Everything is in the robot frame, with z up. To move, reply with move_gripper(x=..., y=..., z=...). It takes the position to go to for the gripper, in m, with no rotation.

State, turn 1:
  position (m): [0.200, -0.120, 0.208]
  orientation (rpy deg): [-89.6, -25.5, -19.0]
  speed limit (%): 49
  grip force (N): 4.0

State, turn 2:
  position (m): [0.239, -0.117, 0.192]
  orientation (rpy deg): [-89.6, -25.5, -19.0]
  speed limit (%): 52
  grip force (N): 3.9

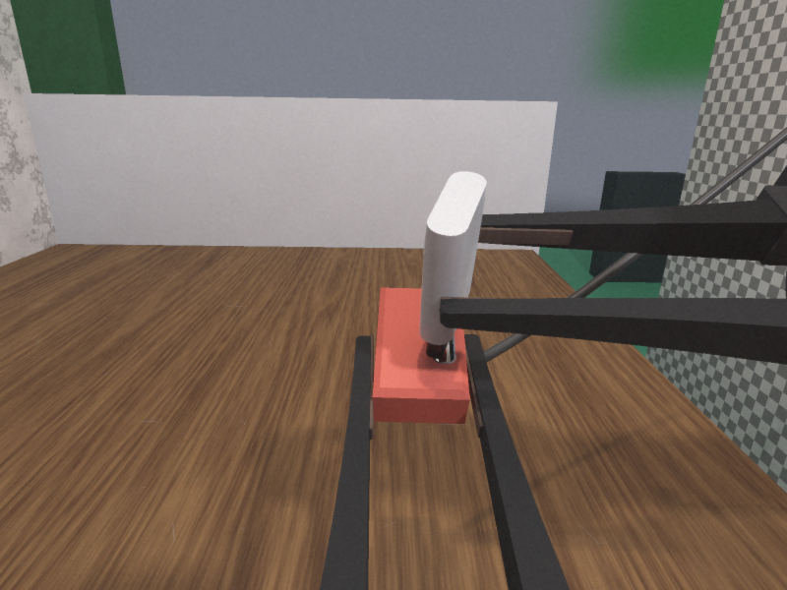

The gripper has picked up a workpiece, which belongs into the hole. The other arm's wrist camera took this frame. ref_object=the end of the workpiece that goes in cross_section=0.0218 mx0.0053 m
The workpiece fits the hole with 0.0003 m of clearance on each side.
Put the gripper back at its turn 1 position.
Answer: move_gripper(x=0.200, y=-0.120, z=0.208)
